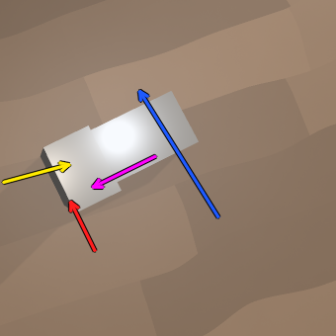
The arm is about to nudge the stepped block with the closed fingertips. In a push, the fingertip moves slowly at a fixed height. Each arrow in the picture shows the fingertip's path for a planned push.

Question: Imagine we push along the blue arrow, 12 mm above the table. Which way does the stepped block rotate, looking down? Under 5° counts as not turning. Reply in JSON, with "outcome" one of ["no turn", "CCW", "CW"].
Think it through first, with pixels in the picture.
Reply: The push goes from (218, 216) to (139, 91).
In the picture, it goes mostly up.
The center of mass is at (100, 157).
The push's line passes right of the center of mass.
Pushing up, right of the center of mass, turns it counterclockwise.
Answer: {"outcome": "CCW"}
